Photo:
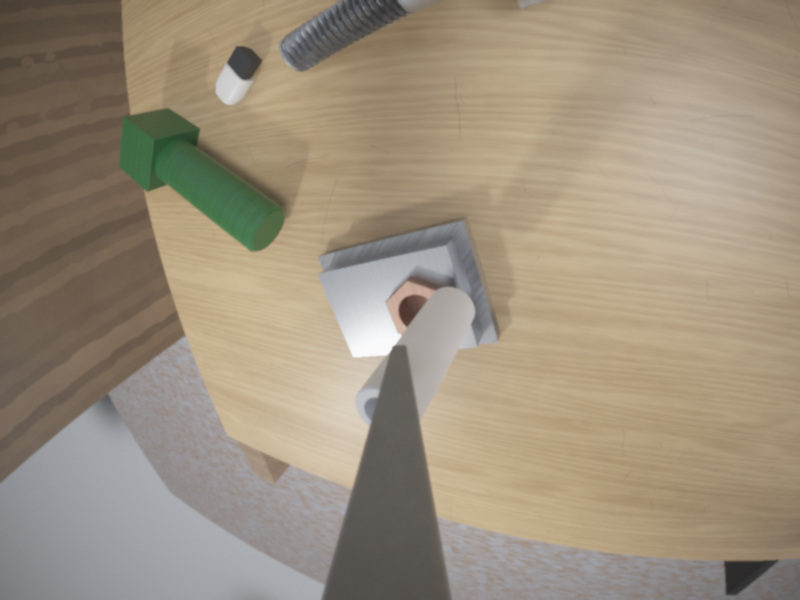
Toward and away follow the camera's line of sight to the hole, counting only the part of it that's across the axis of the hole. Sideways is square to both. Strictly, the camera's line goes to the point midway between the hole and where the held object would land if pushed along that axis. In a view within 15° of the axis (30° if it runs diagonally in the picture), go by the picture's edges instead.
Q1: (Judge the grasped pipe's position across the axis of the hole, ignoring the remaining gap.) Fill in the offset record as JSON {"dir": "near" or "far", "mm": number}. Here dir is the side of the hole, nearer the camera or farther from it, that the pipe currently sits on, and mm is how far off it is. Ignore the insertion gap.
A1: {"dir": "near", "mm": 17}
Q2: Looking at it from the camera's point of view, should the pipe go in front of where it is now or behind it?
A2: behind
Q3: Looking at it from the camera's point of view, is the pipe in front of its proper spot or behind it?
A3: front
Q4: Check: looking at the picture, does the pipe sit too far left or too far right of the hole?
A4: Too far right
